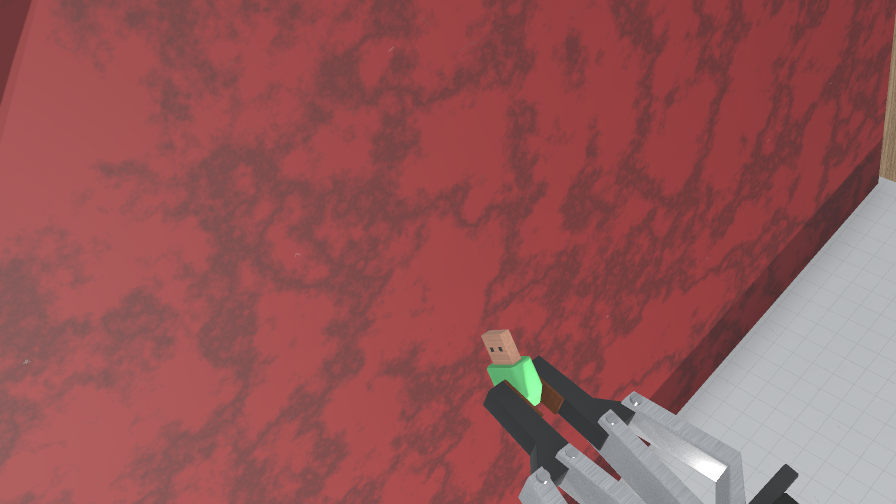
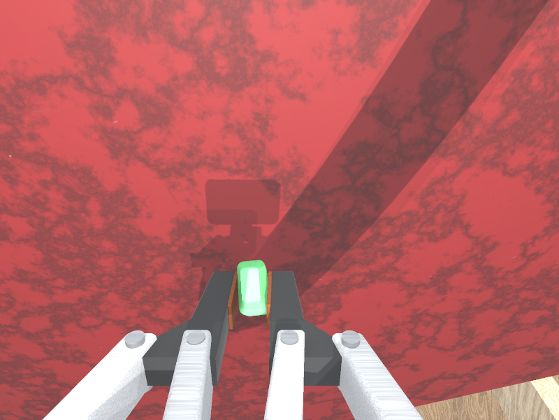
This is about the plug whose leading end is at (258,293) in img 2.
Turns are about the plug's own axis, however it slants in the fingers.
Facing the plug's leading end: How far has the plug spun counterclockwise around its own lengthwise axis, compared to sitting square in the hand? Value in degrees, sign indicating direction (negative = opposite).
-5.4
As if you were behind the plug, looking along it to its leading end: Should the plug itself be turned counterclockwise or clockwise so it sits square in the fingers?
Clockwise
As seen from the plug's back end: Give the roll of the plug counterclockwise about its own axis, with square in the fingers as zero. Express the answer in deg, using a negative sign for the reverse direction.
5.4
